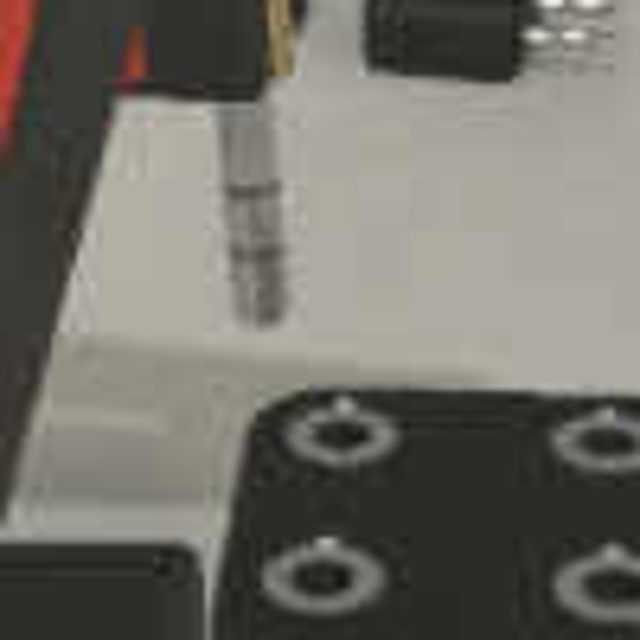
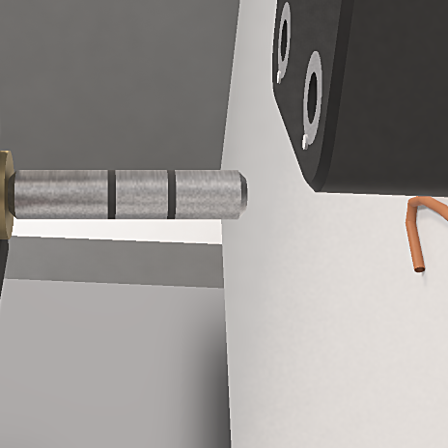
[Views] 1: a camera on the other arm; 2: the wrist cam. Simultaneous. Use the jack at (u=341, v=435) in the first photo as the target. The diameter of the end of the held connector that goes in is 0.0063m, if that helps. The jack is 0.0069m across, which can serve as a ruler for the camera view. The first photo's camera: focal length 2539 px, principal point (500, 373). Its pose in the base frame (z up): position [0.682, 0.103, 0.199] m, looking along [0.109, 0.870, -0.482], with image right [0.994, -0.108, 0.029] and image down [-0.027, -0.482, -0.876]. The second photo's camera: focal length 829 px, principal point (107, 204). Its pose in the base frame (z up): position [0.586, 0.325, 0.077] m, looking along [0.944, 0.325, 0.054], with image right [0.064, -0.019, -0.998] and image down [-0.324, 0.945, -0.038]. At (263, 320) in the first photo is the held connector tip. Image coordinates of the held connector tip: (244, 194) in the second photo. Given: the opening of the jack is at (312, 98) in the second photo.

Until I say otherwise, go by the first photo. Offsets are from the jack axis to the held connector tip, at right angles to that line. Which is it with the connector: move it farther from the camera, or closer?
Move it closer to the camera, 10.8 mm.
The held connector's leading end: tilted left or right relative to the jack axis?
right
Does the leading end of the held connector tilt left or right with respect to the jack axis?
right
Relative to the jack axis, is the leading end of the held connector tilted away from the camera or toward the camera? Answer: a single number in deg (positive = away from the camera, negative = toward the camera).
-1
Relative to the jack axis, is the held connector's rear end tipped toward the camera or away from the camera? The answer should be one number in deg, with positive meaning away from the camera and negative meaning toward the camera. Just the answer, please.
+1
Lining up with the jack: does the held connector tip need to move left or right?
right
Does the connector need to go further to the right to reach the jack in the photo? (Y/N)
Y
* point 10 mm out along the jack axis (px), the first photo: (341, 356)
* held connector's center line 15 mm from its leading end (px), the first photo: (252, 198)
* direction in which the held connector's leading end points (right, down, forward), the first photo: [0.04, 0.88, 0.47]
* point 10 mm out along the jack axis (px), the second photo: (236, 95)
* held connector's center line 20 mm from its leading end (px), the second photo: (88, 194)
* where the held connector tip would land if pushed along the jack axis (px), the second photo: (314, 197)
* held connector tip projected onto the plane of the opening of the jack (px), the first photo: (264, 388)
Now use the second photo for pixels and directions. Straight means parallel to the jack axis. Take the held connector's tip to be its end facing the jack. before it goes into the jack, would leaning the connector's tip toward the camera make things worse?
no
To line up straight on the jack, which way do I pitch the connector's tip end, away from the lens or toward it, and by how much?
Toward the lens, 3°
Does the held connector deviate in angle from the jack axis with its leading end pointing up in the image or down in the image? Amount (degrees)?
2° up
